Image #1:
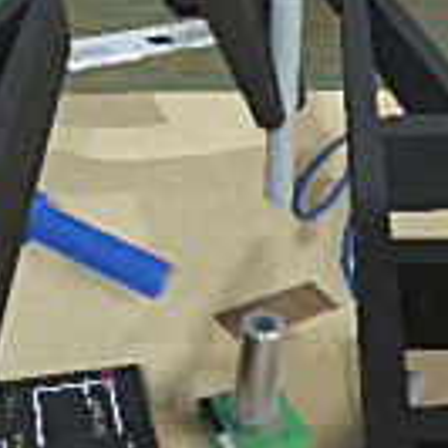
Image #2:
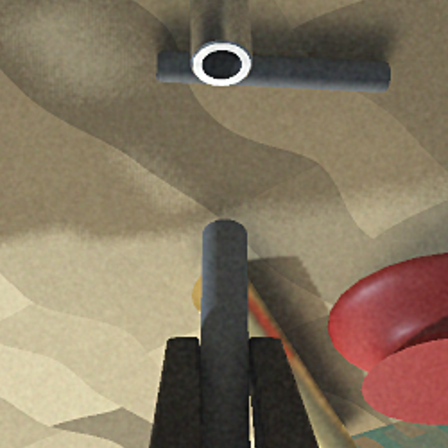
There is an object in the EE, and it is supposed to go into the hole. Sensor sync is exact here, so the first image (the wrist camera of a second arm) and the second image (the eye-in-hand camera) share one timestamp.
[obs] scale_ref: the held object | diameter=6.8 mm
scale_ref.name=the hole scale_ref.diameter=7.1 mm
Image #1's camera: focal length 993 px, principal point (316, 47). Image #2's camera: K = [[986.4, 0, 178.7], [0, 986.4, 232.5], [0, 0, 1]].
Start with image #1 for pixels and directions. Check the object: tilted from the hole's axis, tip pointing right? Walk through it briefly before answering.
Tip at (278, 199)
30 mm back along its center line: (283, 82)
If it were straight, that would be at (290, 82)
The difference has a component of 7.7 px left
At about 4.45 px/mm, that's 7.7 / 4.45 = 1.7 mm
Its tail end leans asin(1.7 / 30) = 3° that way, so its tip points right
So: Yes

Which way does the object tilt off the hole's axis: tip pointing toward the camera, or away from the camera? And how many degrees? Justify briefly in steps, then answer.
Tip at (278, 199)
30 mm back along its center line: (283, 82)
If it were straight, that would be at (290, 82)
The difference has a component of 0.2 px away from the camera
At about 1.77 px/mm, that's 0.2 / 1.77 = 0.1 mm
Its tail end leans asin(0.1 / 30) = 0° that way
So: 0°
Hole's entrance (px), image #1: (263, 323)
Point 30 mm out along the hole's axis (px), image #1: (274, 218)
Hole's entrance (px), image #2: (221, 65)
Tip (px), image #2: (224, 230)
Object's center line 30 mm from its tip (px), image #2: (224, 402)
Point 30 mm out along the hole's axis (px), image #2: (224, 199)
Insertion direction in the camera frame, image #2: [0.01, -0.80, 0.60]
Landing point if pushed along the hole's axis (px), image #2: (221, 67)
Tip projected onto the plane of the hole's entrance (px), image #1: (265, 323)
